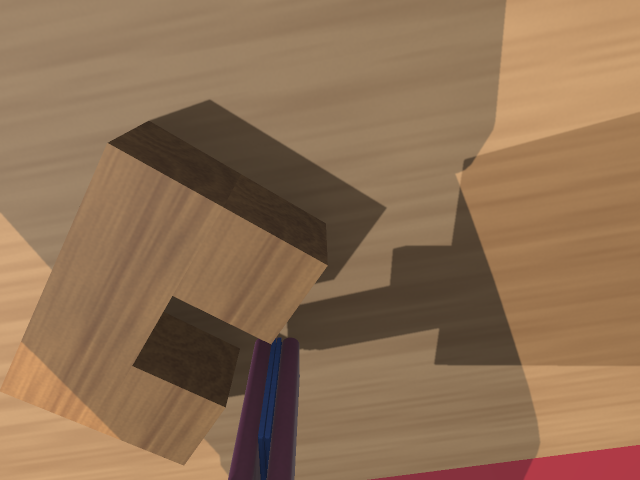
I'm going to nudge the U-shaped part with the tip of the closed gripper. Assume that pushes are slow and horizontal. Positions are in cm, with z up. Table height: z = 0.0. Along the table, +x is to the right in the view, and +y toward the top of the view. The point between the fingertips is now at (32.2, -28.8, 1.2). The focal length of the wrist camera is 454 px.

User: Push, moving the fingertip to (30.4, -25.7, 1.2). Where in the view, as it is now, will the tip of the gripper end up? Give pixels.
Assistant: (195, 260)

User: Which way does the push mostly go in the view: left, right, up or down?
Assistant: up

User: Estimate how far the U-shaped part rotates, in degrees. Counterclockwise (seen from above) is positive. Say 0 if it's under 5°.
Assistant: 24
